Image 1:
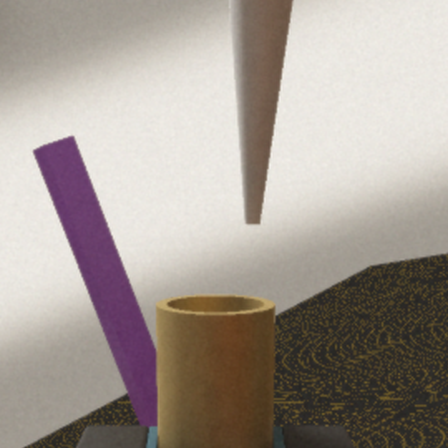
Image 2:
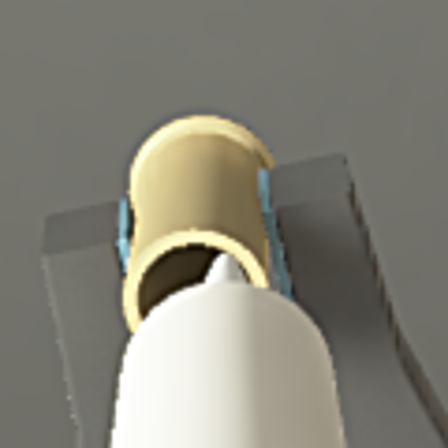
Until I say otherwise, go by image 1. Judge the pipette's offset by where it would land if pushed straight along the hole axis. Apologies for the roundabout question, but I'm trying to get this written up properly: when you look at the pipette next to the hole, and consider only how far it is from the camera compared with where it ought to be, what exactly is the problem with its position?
It's too far from the camera
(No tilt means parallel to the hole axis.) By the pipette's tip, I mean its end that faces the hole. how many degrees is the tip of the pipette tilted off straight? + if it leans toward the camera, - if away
+4°
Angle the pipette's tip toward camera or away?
away
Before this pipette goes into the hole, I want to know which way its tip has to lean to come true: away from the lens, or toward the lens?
Away from the lens
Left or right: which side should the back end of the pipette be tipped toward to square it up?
Left
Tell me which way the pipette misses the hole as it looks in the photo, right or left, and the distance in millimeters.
Right, 5 millimeters
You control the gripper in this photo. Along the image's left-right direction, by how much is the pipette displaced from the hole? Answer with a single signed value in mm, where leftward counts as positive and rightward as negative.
-5 mm
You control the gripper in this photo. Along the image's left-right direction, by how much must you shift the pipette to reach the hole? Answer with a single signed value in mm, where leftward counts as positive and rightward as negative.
+5 mm
